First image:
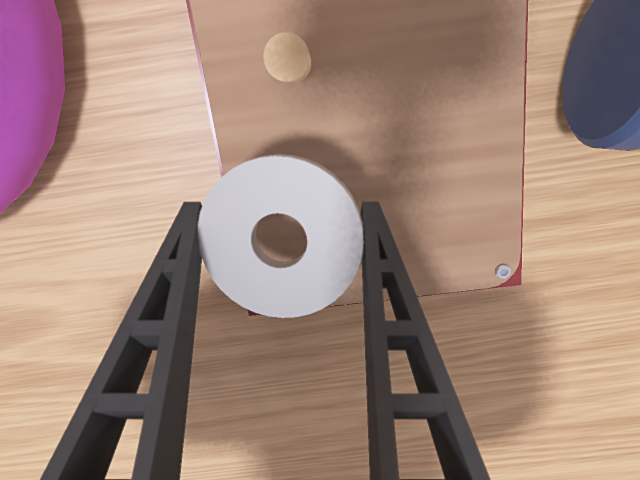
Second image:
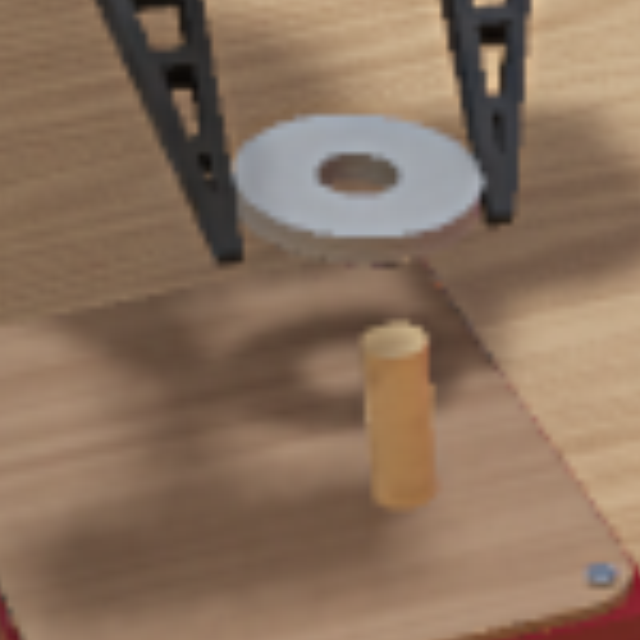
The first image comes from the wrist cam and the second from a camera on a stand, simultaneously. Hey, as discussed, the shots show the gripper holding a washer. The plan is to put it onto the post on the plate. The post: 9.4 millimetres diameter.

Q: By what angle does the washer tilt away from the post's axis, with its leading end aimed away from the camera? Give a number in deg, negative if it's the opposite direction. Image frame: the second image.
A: +2
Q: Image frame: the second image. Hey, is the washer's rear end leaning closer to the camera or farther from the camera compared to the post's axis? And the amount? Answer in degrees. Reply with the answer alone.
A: 2° closer
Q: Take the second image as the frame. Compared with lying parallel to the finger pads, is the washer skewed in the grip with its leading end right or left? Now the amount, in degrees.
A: Can't tell exactly from this view: probably between 33° left and 14° right. I'd look again from closer, or from another side.
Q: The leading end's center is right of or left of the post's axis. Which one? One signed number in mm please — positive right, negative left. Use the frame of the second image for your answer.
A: -3.8
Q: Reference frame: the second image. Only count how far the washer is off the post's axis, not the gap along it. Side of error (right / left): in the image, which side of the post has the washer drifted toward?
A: Left
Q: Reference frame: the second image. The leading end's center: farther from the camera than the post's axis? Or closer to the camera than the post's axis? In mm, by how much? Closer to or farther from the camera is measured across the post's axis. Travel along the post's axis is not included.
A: 37.5 mm farther
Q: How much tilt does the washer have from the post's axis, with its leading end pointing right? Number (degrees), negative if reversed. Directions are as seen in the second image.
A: -6
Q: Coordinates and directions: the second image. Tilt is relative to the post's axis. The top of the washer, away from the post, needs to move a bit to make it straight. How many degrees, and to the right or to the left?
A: 6° to the left
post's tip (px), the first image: (286, 57)
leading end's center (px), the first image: (282, 235)
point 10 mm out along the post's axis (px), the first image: (282, 53)
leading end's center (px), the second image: (356, 202)
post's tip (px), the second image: (393, 340)
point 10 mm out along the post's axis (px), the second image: (388, 278)
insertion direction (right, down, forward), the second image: [0.04, 0.86, 0.51]
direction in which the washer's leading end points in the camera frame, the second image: [-0.07, 0.84, 0.53]
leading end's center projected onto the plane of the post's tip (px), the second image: (357, 215)
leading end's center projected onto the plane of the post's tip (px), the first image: (283, 232)
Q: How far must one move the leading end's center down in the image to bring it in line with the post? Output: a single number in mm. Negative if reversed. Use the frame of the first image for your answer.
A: -37.6
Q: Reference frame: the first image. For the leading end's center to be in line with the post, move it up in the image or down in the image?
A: up
